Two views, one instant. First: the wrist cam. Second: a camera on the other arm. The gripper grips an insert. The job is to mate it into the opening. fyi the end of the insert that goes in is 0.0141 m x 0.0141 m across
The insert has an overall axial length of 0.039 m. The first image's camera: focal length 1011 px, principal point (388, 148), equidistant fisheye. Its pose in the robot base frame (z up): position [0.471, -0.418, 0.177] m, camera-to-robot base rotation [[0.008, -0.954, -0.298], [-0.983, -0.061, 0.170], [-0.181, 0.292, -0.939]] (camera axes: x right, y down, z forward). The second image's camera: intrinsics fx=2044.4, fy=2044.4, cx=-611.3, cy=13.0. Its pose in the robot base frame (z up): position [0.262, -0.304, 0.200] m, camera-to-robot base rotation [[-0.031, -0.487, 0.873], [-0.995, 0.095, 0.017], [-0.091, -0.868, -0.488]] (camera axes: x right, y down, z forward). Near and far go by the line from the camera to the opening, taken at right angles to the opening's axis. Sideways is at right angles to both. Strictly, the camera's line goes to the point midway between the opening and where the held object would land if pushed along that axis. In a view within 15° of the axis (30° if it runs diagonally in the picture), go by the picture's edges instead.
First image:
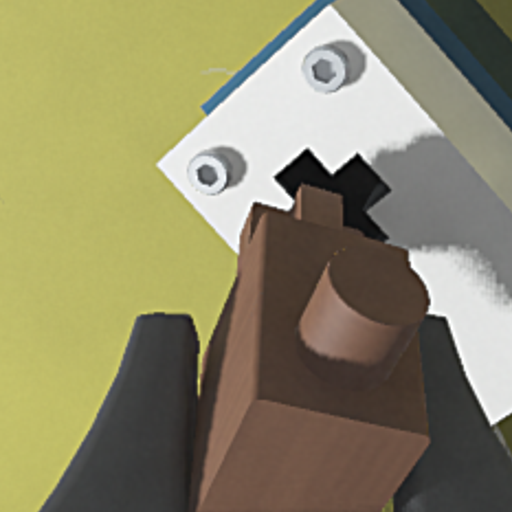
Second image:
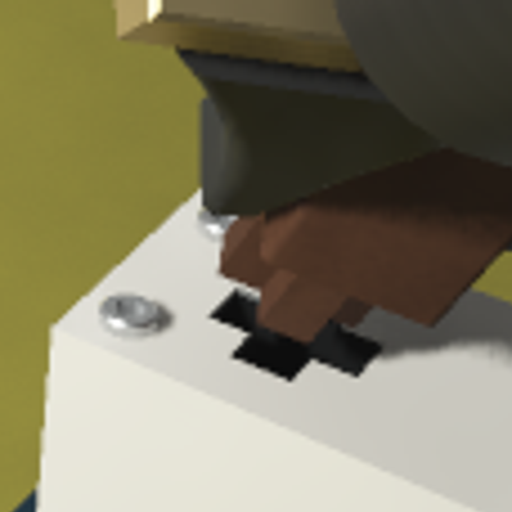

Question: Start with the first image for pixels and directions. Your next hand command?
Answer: Swing the insert's rear end 13 degrees to the left and 18 degrees toward the top of the picture, pivoting on its tip. Roll it 24 degrees clockwise, as seen from its rear end. Shift the insert 2.0 mm to the right and 0.6 mm toward the top of the picture. Then slide it straight in.

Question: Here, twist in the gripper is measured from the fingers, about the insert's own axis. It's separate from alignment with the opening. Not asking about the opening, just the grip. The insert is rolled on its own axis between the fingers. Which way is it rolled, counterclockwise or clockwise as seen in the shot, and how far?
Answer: Clockwise, 20°

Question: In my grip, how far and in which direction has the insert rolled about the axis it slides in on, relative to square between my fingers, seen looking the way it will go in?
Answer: 20° clockwise
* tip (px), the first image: (301, 230)
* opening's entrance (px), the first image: (330, 207)
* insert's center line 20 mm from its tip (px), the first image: (300, 351)
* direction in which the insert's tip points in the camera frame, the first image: [-0.06, -0.58, 0.81]
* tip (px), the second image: (286, 283)
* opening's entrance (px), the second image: (295, 331)
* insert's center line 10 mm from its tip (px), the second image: (334, 224)
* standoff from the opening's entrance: 6.7 mm
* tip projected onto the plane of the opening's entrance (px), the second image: (278, 336)
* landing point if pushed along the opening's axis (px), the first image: (315, 211)

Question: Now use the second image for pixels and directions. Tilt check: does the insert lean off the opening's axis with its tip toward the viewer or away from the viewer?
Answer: away

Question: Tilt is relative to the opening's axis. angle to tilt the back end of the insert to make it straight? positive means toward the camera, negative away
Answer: -10°

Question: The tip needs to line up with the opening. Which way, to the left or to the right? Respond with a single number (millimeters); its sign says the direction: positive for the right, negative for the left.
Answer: +1.5
